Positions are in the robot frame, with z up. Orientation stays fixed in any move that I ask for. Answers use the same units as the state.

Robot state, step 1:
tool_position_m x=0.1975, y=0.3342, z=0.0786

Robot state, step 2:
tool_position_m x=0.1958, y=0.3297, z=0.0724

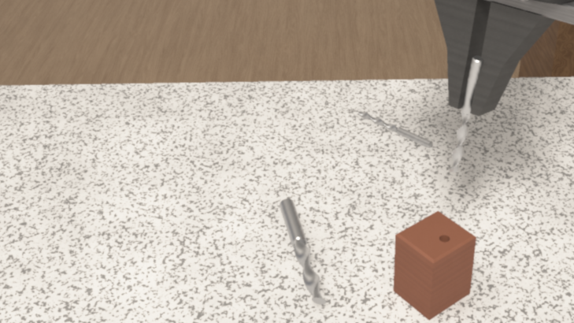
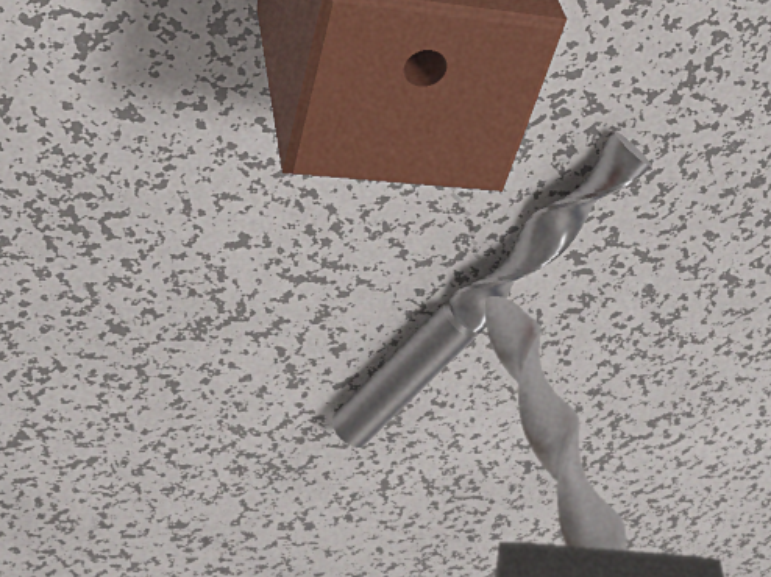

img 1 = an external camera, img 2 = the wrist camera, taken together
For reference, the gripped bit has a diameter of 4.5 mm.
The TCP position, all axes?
x=0.1958, y=0.3297, z=0.0724
